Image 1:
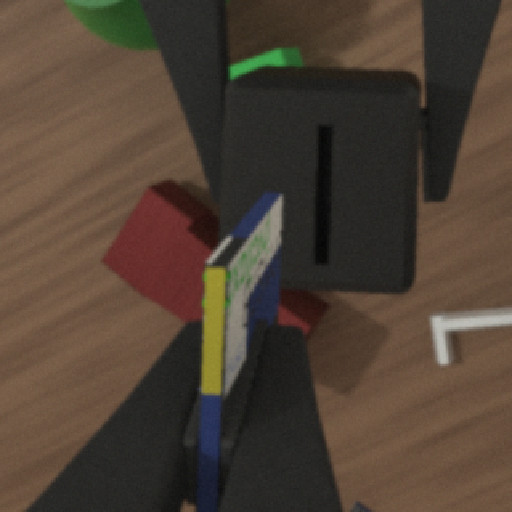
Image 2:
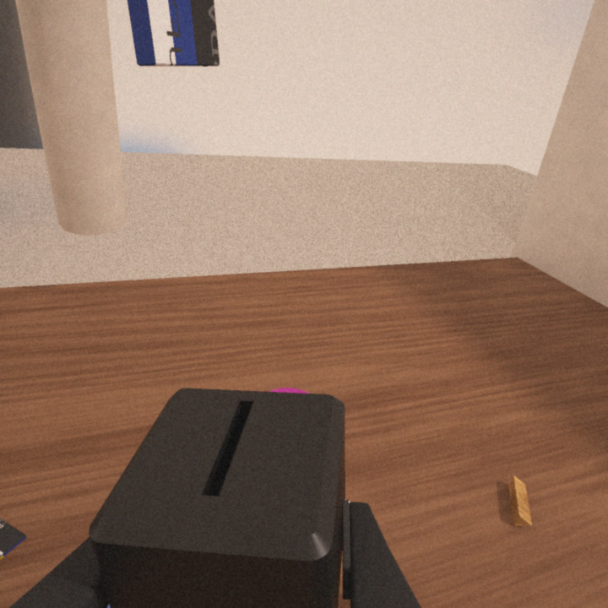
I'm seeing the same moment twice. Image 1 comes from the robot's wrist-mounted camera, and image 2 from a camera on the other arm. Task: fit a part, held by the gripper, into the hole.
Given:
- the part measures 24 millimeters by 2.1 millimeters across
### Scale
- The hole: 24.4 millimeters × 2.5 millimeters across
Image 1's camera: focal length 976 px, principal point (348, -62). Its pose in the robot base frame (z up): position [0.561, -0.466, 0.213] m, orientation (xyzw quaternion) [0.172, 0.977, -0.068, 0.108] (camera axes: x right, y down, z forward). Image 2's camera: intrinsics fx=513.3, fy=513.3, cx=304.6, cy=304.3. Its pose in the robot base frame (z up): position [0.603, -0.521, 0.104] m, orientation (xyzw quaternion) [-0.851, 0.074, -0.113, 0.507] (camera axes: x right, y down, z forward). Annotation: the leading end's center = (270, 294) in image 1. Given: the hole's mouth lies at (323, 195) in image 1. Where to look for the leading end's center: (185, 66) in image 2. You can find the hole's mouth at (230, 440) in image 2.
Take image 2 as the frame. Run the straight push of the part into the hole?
Yes. It's lined up and straight, so slide it straight in.
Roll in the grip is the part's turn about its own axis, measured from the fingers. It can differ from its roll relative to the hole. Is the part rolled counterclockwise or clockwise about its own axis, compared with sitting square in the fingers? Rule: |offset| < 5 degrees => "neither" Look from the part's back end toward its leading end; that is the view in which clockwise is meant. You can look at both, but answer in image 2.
neither
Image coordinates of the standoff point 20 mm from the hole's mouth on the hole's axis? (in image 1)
(309, 220)
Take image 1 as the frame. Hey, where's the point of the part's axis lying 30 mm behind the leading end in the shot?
(215, 397)
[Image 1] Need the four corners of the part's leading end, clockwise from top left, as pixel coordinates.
(265, 192), (282, 192), (275, 399), (258, 397)
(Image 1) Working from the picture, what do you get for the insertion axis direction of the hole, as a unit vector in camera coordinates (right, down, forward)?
[0.08, 0.06, 0.99]
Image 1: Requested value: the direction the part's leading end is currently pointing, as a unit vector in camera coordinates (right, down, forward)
[0.08, 0.06, 0.99]
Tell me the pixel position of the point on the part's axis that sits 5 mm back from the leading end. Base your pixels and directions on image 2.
(180, 20)
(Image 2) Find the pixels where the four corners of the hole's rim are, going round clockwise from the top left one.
(239, 399), (252, 399), (217, 494), (201, 493)
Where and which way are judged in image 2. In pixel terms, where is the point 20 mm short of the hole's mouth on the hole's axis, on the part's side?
(217, 338)
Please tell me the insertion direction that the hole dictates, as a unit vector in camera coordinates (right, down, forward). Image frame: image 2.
[0.03, 0.91, 0.42]
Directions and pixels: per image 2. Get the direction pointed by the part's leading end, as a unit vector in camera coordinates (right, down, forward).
[0.03, 0.91, 0.42]
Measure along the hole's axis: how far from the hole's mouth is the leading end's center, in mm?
59 mm
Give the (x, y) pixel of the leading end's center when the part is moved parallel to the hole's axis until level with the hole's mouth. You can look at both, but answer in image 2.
(230, 440)
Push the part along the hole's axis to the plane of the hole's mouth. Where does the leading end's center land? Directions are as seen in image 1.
(323, 195)
